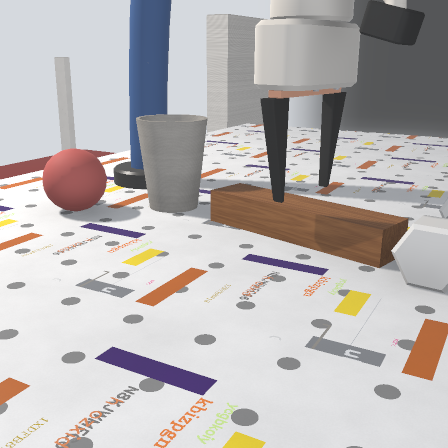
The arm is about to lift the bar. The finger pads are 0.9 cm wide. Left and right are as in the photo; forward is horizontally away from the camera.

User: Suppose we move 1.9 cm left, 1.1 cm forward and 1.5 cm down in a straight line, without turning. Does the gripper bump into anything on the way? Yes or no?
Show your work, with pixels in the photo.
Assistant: Path of the gripper's tip: (302, 193) to (279, 206)
Height above the table: 3.9 cm to 2.3 cm
Nothing is in the way.
Answer: No
